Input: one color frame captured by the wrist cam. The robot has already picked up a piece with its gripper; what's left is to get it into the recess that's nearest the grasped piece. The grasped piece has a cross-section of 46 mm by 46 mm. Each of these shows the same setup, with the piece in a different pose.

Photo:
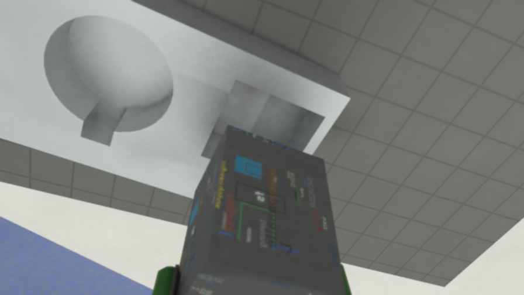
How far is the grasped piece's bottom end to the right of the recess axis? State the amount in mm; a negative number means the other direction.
-2.6

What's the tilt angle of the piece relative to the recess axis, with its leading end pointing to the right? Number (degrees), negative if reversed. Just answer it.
2

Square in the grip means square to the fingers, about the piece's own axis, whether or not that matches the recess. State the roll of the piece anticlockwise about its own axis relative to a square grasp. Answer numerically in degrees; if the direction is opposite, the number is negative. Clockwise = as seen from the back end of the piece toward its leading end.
-24

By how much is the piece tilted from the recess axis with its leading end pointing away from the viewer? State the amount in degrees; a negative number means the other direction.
-6

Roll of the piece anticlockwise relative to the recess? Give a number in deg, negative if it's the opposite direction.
1

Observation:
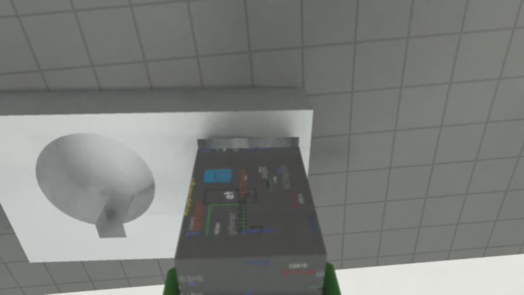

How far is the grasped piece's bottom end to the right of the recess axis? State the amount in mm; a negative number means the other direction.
0.0

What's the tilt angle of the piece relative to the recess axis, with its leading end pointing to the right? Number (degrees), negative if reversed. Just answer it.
0

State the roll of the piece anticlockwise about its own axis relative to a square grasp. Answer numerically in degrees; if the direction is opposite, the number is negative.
0

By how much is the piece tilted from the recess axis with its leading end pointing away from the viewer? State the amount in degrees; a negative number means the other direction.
0

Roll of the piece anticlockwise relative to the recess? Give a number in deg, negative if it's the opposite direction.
0

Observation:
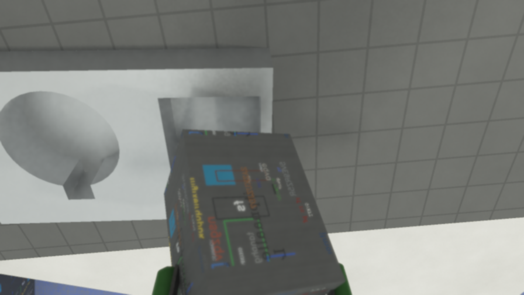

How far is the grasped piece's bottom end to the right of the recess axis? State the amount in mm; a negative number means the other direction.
6.2

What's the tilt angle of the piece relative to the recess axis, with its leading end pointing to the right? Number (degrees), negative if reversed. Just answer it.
-15

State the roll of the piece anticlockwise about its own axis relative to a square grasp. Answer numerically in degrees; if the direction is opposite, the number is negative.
-20

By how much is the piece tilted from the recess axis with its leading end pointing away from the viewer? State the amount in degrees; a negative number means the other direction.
-18

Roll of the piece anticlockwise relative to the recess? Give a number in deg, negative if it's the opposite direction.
-18

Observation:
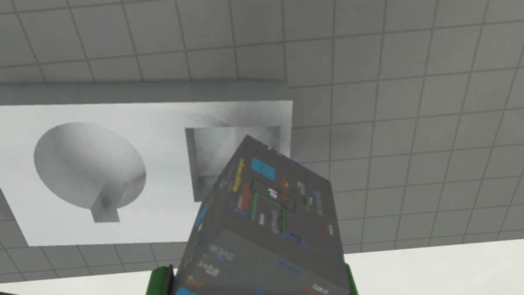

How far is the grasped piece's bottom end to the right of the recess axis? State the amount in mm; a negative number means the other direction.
14.7

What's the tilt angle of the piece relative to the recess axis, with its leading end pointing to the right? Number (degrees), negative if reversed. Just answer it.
7

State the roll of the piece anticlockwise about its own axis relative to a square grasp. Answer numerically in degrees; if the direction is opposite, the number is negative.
-31

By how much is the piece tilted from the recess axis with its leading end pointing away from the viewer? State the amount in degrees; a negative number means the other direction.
3

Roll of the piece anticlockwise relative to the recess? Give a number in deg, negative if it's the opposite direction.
-31

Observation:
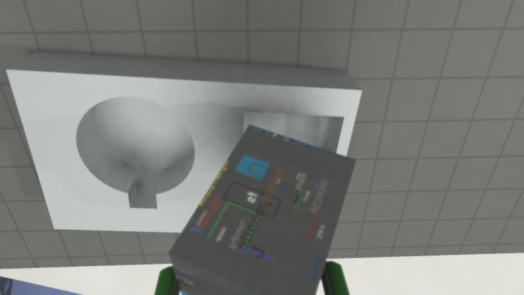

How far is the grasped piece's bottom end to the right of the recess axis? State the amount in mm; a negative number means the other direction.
0.7

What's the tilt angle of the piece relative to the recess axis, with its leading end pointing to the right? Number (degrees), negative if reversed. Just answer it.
27

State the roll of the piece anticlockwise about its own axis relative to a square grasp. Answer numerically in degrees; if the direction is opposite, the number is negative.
-3

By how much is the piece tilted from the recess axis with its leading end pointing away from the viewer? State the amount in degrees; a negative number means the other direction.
-10

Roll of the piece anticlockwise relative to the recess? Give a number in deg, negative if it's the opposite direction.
-2

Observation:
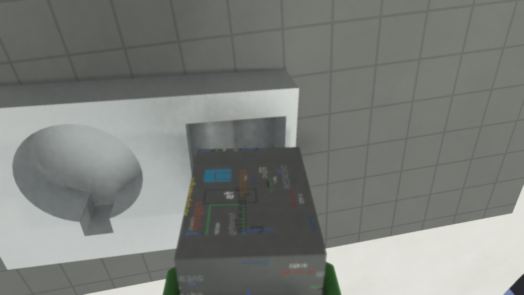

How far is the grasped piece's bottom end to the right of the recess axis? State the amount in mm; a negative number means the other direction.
2.5

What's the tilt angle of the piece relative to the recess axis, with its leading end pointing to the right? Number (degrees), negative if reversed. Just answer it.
7

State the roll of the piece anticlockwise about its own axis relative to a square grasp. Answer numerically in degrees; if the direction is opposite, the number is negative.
0

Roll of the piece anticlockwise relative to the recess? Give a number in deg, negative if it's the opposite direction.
0

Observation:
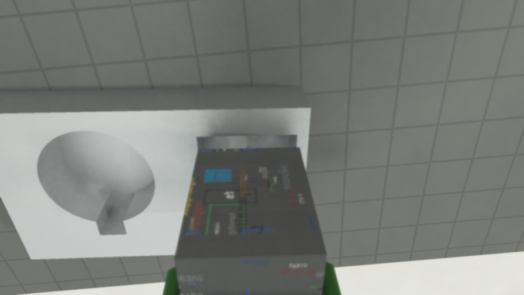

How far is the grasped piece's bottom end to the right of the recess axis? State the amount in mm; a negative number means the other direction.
0.8

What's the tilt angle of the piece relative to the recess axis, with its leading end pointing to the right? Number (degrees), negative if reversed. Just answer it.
0

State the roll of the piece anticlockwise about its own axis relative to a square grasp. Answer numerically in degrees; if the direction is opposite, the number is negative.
0

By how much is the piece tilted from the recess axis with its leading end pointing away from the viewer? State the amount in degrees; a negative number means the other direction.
0

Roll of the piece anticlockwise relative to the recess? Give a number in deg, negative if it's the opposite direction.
0

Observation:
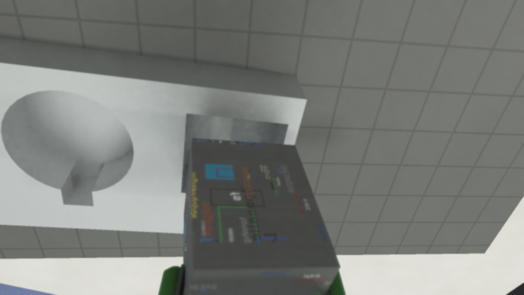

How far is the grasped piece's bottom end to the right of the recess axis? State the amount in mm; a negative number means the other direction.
1.8

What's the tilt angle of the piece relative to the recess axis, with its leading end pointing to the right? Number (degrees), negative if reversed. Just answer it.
-4

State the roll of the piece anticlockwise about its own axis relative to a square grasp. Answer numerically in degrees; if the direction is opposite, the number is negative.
-12

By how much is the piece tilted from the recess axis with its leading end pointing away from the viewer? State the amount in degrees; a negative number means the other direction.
-4

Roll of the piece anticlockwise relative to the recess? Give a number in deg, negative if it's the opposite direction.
-1
